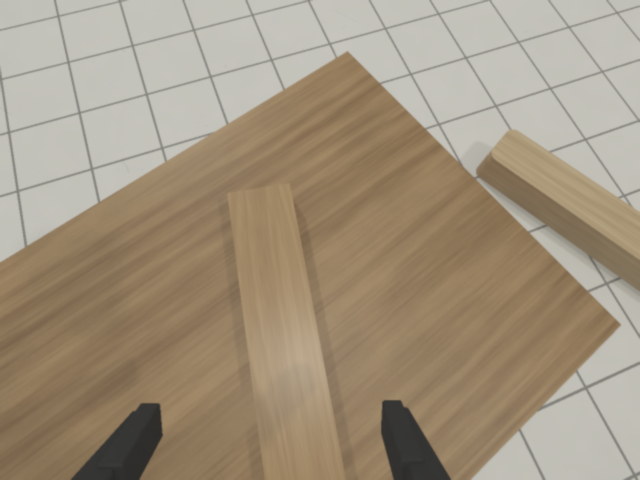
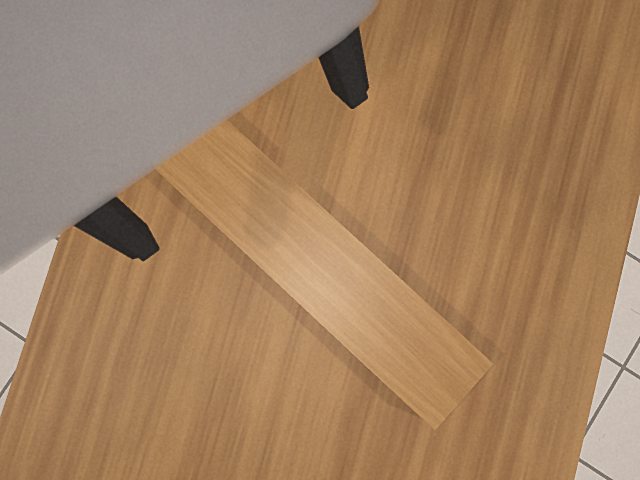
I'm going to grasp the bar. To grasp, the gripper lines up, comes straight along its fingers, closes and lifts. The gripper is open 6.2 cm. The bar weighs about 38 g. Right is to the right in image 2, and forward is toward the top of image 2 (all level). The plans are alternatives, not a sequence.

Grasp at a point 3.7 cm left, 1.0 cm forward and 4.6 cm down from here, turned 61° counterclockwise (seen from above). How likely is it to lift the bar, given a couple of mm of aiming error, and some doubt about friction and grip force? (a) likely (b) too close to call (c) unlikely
c

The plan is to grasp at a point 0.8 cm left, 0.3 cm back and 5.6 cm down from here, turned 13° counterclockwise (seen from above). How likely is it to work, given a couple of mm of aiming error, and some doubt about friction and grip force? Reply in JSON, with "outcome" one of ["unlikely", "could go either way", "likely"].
{"outcome": "likely"}

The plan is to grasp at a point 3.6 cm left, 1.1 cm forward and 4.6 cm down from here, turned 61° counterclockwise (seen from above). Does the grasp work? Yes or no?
No

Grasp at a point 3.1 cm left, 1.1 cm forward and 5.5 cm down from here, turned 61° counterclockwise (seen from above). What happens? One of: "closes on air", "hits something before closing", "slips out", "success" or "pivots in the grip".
slips out

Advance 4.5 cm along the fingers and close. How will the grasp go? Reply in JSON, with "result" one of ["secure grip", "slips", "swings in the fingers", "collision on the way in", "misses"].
{"result": "misses"}

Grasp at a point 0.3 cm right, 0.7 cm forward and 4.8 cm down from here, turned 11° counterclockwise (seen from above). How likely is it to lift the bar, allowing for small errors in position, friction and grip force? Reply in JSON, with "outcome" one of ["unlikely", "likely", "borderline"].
{"outcome": "borderline"}

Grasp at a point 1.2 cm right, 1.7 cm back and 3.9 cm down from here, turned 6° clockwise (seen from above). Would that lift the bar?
No

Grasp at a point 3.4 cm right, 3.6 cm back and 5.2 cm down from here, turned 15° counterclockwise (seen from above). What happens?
It's held firmly, and lifts cleanly.

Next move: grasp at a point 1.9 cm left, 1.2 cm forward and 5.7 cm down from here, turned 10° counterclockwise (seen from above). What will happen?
It's held firmly, and lifts cleanly.
